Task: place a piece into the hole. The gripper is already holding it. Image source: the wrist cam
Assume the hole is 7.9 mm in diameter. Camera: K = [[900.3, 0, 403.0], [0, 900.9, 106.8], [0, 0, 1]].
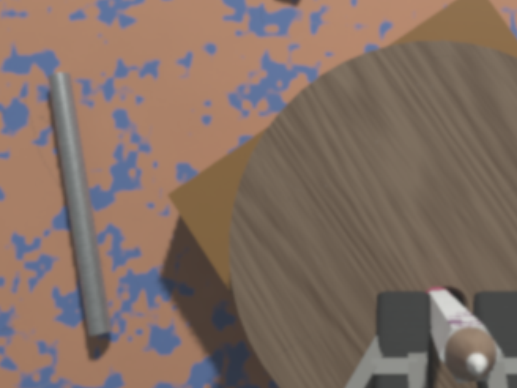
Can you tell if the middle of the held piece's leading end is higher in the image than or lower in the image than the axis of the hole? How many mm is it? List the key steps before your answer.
Leading end at (436, 302), hole at (448, 307)
Gap along the axis ≈ 0.2 mm
Pushed straight in, it lands at (436, 302)
Its miss has a component of 5.3 px toward the top of the picture
Scale that way ≈ 4.43 px/mm
Offset = 5.3 / 4.43 = 1.2 mm
Answer: Higher, 1.2 mm

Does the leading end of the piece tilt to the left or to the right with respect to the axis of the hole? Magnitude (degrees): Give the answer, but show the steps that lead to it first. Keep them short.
Leading end at (436, 302)
50 mm back along its center line: (447, 318)
If it were straight, that would be at (447, 318)
The difference has a component of 0.0 px to the left
At about 5.69 px/mm, that's 0.0 / 5.69 = 0.0 mm
Its rear end leans asin(0.0 / 50) = 0° that way
Answer: 0°
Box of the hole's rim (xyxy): [430, 289, 465, 324]
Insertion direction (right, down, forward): [0.00, 0.16, 0.99]
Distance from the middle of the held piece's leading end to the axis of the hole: 2.9 mm
